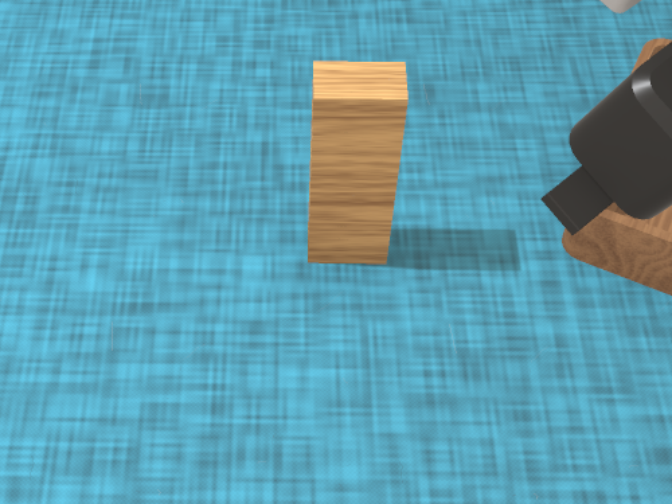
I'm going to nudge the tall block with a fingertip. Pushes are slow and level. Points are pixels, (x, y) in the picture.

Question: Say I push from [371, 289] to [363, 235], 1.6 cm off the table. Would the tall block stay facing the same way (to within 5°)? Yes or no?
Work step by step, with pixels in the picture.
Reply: In the picture, it goes mostly up.
The center of mass is at [352, 170]. Projected to the push's height, it's at [347, 228].
The push's line passes right of the center of mass.
Pushing up, right of the center of mass, turns it counterclockwise.
Answer: No
